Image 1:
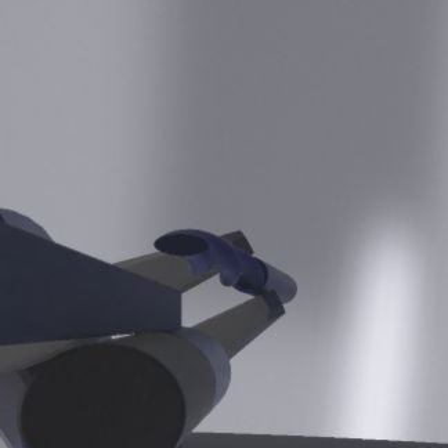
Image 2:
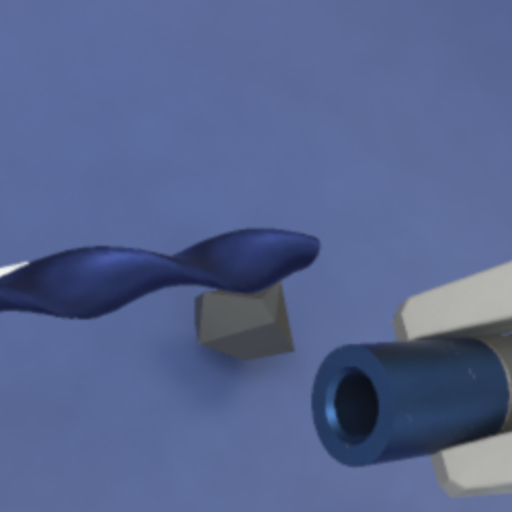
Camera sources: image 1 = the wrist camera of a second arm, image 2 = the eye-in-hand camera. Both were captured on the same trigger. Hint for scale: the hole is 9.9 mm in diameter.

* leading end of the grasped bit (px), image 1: (181, 244)
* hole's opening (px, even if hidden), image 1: (178, 373)
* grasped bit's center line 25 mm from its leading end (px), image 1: (217, 260)
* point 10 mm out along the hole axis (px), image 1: (186, 369)
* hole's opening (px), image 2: (351, 405)
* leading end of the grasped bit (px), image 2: (304, 253)
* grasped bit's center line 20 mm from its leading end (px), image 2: (183, 270)
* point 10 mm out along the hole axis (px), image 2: (297, 411)
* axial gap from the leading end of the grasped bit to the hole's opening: 0.8 mm
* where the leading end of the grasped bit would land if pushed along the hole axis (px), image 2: (308, 253)
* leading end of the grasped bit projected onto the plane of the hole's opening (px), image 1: (180, 244)
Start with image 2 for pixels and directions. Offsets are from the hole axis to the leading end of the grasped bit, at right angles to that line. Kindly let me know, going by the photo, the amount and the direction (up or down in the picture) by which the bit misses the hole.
Up, 23.2 mm
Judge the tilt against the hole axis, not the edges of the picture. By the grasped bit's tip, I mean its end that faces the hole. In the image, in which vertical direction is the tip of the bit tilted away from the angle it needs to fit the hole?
Up
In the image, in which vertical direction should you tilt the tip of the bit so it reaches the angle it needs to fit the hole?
Down
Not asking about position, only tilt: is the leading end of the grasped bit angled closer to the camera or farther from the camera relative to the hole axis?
closer
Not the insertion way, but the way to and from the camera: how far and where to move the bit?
8.6 mm closer to the camera
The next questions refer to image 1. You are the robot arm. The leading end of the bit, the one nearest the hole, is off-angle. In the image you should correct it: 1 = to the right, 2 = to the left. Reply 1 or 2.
1
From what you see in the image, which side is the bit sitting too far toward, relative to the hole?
The right
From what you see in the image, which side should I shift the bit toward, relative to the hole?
The left
